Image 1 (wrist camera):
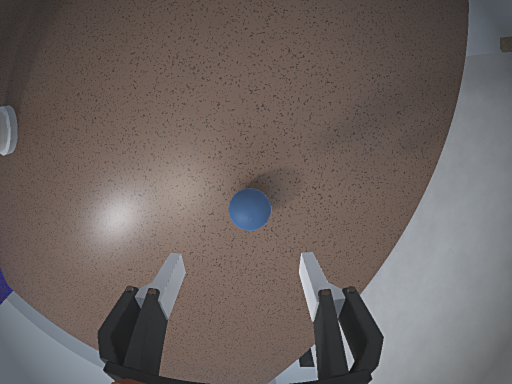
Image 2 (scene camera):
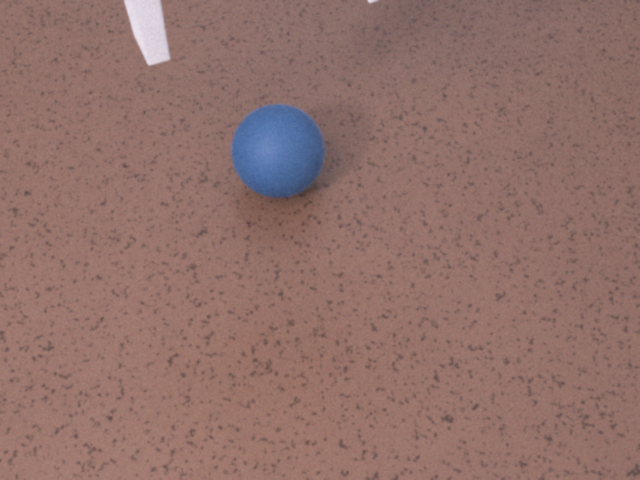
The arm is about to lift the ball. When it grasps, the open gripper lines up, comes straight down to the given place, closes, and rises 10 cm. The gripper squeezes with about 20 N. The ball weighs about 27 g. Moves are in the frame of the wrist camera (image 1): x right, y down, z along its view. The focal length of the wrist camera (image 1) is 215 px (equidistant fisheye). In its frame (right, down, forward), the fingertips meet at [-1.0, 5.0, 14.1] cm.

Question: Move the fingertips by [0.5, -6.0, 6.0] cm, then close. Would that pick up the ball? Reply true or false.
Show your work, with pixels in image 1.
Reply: Open fingertips: [207, 182] and [293, 180]
Their height above the table: 3.0 cm
Way in: clear.
Between the pads: nothing. They close 0.3 cm to the side of it.
Answer: false

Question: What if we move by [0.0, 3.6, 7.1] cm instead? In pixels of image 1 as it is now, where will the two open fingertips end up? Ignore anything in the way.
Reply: [207, 273] and [285, 273]

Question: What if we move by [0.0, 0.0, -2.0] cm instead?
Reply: [173, 273] and [306, 273]
